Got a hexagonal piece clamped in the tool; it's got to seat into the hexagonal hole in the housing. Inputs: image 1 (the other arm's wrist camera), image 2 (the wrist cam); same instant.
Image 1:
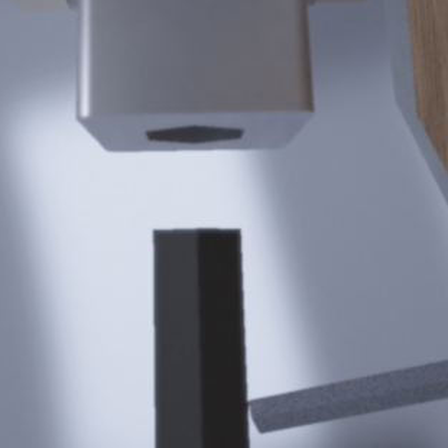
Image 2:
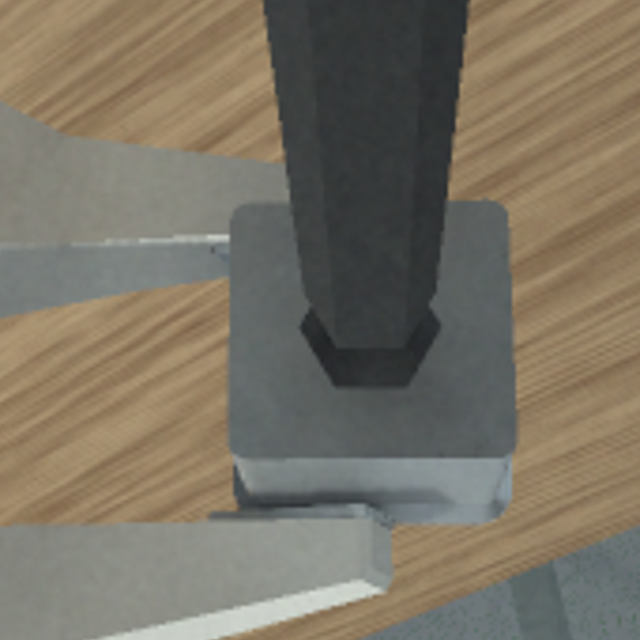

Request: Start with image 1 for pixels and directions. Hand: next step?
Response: It's lined up and straight, so guide it straight in.
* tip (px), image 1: (196, 229)
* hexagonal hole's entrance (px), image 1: (194, 135)
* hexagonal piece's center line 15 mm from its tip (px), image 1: (200, 366)
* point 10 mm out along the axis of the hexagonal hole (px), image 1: (196, 219)
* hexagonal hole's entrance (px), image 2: (370, 326)
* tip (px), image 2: (369, 292)
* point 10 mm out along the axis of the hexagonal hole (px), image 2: (369, 296)
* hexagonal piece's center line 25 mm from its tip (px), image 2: (368, 195)
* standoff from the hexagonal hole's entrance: 11.2 mm
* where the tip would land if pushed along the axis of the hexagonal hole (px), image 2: (370, 326)
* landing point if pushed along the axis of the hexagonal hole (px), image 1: (194, 135)
